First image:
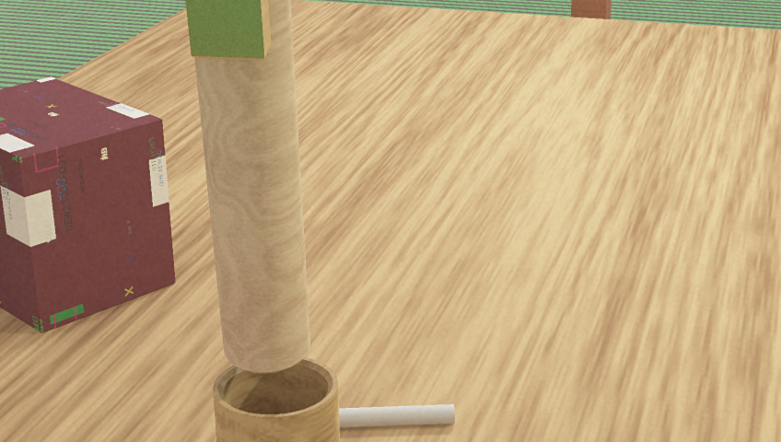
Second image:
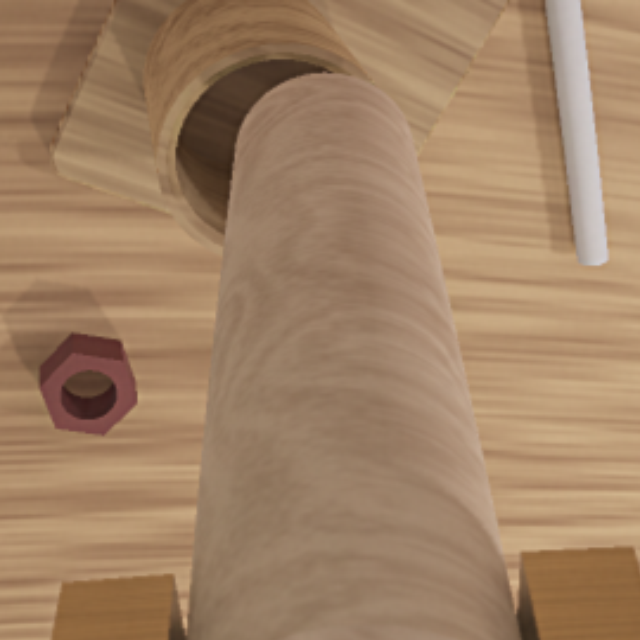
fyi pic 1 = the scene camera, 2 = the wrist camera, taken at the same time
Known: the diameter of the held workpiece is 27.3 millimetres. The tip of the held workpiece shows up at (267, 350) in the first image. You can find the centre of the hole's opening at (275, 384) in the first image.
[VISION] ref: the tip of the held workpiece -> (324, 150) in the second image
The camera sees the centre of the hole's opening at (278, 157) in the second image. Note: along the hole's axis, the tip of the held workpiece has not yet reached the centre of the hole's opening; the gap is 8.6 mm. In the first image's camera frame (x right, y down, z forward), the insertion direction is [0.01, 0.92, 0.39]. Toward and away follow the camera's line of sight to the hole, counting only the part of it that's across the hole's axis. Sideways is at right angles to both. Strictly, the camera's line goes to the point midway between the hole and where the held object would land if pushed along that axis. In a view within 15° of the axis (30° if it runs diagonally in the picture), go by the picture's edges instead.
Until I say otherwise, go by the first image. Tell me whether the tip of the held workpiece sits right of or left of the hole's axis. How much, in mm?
Left, 2.0 mm
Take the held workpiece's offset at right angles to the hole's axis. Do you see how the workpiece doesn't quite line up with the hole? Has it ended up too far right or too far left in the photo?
It's ended up too far left.
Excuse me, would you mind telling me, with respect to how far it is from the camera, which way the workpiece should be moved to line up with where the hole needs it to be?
Nearer the camera
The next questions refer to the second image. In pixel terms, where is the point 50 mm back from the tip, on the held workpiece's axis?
(332, 295)
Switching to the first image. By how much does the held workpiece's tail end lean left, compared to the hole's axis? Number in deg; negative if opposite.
1
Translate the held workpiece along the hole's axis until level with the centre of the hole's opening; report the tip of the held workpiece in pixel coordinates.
(268, 374)
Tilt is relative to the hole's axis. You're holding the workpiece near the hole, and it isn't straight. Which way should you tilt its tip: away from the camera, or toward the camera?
toward
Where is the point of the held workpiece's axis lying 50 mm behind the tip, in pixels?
(256, 215)
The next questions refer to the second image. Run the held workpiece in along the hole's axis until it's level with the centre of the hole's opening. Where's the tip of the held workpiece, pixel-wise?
(315, 133)
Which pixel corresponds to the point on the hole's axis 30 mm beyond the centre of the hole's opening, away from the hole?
(307, 227)
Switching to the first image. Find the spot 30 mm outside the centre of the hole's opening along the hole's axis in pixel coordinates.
(271, 298)
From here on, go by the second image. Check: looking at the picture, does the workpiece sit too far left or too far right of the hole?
Too far right
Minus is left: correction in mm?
-7.0 mm
